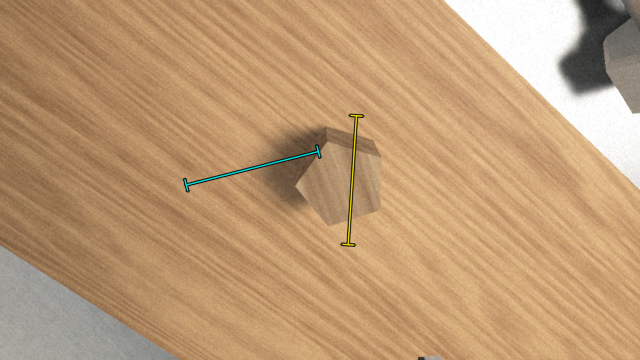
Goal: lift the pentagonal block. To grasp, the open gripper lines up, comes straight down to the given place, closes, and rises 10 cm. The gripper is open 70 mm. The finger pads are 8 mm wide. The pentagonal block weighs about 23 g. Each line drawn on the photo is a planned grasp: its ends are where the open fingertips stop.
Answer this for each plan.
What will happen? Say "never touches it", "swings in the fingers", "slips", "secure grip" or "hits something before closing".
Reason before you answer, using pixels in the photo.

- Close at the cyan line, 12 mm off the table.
Open fingertips: (186, 185) and (318, 151)
Way in: a finger hits the pentagonal block at (321, 170).
Answer: hits something before closing
